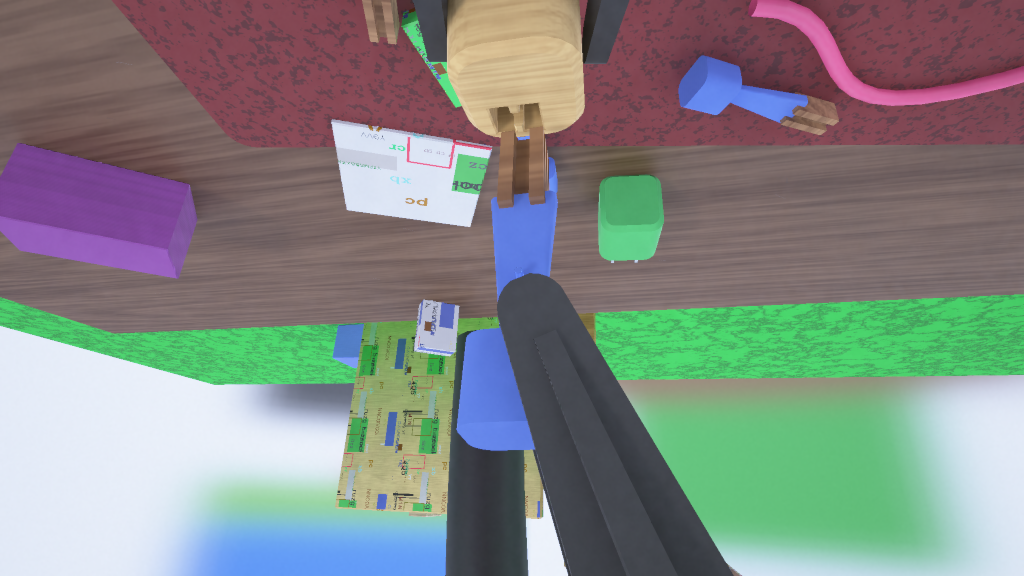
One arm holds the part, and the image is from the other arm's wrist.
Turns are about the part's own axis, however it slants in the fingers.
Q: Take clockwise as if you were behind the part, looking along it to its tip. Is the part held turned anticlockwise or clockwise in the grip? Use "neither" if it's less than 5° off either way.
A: Anticlockwise
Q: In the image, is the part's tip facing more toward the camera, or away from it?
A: Away
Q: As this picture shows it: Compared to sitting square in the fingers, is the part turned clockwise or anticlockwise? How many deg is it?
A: Anticlockwise, 12.5°
